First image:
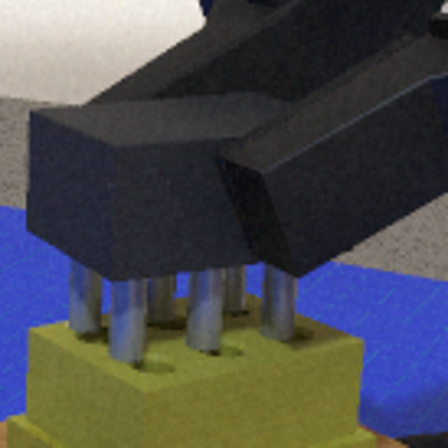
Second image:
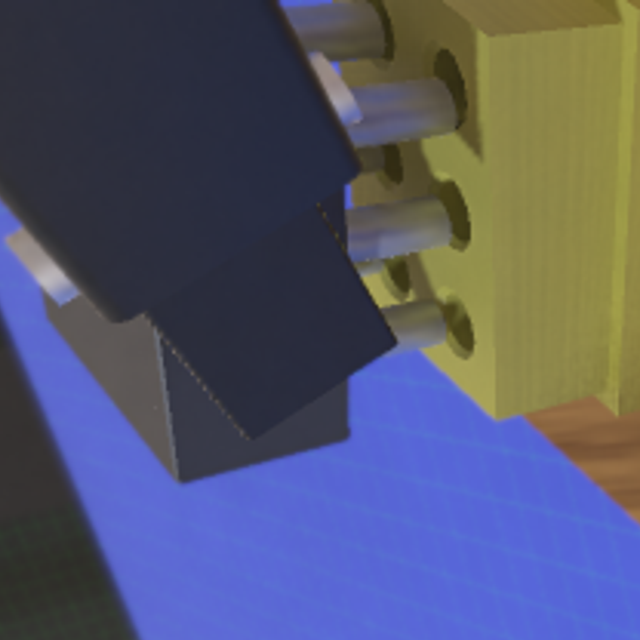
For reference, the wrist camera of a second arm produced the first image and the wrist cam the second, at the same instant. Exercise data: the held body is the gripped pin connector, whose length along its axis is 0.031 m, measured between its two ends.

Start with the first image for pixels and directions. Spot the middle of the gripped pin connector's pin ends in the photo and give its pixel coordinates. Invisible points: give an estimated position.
[179, 330]
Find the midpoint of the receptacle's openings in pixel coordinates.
[194, 334]
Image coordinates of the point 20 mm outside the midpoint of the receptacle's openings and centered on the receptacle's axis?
[202, 198]
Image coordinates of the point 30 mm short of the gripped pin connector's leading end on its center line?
[191, 124]
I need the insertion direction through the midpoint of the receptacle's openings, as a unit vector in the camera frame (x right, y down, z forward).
[0.01, 0.96, 0.27]
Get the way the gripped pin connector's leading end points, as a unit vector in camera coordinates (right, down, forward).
[0.01, 0.96, 0.27]
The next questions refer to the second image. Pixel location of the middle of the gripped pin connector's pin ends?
[404, 183]
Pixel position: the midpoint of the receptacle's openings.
[416, 182]
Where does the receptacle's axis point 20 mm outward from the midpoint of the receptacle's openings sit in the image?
[217, 214]
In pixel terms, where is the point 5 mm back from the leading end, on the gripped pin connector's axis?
[358, 190]
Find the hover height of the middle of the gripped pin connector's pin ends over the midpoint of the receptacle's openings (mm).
0 mm
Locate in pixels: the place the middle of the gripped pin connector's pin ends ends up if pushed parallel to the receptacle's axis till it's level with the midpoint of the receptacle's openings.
[405, 183]
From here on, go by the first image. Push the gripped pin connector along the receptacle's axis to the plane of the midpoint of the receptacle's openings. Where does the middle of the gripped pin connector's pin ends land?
[179, 331]
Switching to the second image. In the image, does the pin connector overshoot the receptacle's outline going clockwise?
Yes.
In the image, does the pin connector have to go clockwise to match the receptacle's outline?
No.
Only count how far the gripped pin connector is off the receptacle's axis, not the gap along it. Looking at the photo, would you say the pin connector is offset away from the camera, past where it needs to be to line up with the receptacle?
Yes
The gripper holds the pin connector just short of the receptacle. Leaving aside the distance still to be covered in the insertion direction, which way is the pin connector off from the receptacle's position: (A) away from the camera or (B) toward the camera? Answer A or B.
A
